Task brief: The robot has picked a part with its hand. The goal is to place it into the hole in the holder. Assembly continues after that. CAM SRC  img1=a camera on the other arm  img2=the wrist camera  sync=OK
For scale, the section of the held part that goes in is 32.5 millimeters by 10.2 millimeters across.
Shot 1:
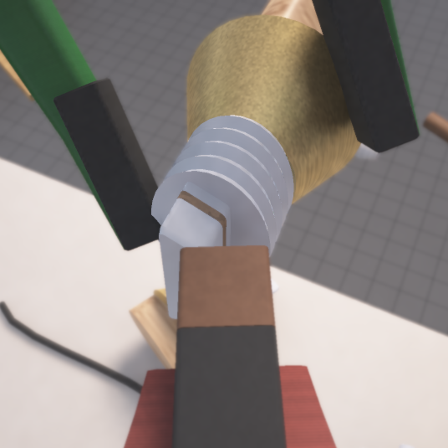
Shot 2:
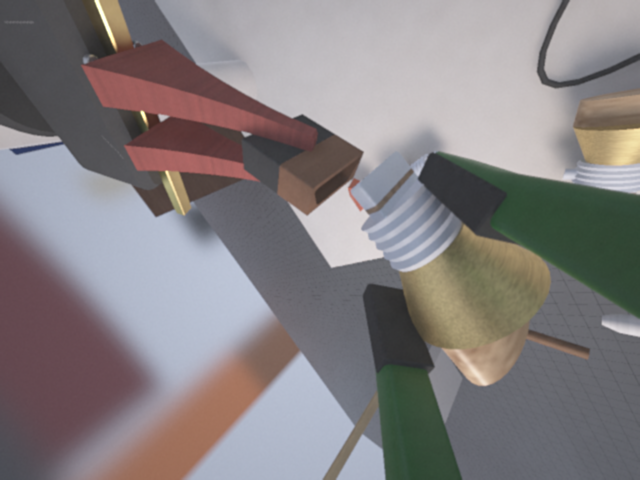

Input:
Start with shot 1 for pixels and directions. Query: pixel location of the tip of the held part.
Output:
x=184, y=285
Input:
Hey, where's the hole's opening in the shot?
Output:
x=225, y=307
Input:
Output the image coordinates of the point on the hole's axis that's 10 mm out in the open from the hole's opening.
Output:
x=224, y=266
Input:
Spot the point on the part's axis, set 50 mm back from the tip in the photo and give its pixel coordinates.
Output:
x=256, y=142
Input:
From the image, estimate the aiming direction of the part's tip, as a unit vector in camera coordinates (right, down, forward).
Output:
[-0.34, 0.71, -0.62]
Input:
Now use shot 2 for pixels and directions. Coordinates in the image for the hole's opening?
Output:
x=336, y=182
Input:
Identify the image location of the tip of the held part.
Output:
x=371, y=171
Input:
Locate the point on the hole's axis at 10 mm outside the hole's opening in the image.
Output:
x=356, y=195
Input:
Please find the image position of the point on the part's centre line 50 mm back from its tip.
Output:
x=446, y=265
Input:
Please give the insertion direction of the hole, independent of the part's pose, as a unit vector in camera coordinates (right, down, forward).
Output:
[-0.78, -0.59, 0.22]
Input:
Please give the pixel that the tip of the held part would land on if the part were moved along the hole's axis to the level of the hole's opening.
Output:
x=351, y=159
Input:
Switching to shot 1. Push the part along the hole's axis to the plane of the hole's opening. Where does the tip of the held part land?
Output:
x=183, y=325
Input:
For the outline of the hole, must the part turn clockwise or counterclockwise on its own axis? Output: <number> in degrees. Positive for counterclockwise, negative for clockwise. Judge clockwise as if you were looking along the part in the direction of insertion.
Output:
-1
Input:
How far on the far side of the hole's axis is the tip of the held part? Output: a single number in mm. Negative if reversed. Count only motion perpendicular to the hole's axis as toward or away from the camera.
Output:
7
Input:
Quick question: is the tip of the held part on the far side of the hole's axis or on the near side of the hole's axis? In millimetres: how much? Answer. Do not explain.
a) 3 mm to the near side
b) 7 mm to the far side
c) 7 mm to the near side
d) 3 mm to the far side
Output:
b
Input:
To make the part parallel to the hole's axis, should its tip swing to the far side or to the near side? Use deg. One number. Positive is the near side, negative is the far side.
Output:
1
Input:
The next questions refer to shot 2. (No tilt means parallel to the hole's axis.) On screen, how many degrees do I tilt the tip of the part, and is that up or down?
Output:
17°, down
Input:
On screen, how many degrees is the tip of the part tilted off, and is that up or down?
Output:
17°, up
